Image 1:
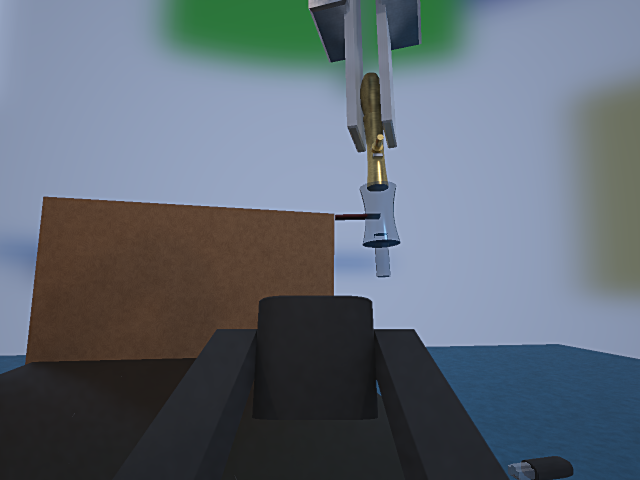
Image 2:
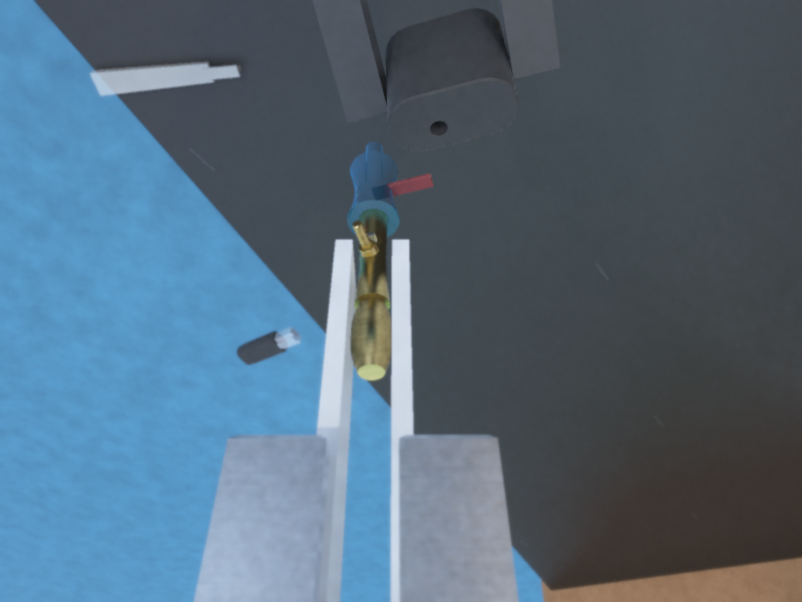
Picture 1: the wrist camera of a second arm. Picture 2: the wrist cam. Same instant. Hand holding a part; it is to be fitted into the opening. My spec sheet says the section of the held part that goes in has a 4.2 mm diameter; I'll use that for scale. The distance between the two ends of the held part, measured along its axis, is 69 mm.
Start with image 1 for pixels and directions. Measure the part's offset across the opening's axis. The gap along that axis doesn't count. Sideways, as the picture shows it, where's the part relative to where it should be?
Too far right

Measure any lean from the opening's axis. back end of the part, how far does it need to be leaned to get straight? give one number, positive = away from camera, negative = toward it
+8°

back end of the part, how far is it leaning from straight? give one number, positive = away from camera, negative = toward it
-8°

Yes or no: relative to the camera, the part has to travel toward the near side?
No
